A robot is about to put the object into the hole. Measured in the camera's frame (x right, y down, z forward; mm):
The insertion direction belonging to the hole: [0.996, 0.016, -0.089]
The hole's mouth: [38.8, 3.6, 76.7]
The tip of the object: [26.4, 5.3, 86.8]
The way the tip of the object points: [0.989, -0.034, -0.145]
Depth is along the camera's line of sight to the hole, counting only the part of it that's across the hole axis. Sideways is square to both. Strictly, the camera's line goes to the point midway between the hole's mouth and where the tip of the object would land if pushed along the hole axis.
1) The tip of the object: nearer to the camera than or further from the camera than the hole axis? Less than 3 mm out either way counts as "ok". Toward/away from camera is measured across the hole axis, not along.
further
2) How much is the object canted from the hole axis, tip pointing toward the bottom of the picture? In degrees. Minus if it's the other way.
-3
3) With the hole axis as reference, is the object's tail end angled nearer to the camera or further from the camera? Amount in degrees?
further, 3°
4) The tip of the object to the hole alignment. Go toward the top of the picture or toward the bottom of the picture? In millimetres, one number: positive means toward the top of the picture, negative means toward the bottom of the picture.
1.5
